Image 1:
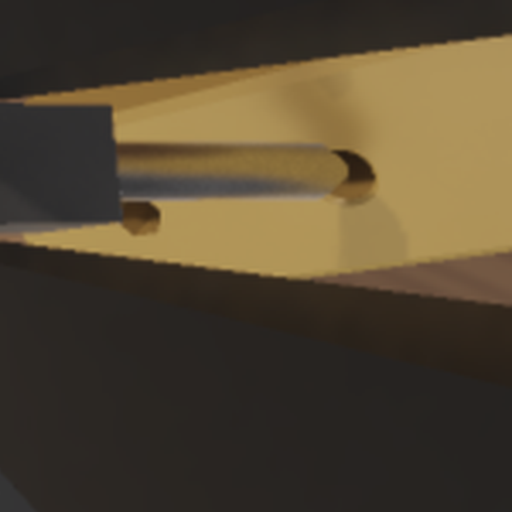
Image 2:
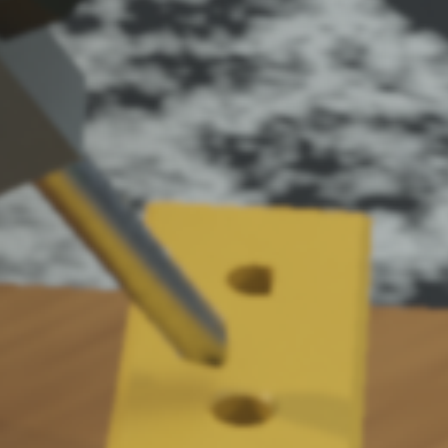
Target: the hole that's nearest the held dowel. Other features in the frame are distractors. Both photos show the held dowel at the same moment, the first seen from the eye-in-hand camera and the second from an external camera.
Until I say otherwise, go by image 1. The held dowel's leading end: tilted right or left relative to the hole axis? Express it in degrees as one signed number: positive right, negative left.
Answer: 33
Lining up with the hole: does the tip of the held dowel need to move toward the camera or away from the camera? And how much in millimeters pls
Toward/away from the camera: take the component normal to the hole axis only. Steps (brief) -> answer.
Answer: Image 1: leading end at x=338, y=171, hole at x=341, y=177
Image 2: leading end at x=219, y=359, hole at x=242, y=406
Let g be the gap along the axis, d the offset away from image 1's camera, and s the offset to the right in image 1
s ≈ -0.5 mm
In image 1 it looks -0.4 mm out along the axis: 0.56 g + 0.83 d = -0.4
In image 2 it looks 4.0 mm out along the axis: 0.83 g - 0.43 d + 0.34 s = 4.0
Solving: g = 3.5 mm, d = -2.9 mm
So: 2.9 mm away
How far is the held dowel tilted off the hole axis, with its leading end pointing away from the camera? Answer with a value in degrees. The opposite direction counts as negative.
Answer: 10
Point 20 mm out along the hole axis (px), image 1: x=262, y=287
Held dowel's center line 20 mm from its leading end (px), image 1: x=167, y=171
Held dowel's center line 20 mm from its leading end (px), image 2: x=99, y=216
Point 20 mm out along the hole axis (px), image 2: x=250, y=207
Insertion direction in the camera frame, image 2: [-0.05, 0.76, 0.65]
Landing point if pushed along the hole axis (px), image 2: x=218, y=393
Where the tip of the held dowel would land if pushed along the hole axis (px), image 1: x=351, y=153
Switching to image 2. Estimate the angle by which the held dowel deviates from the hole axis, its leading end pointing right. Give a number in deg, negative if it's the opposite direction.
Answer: 31
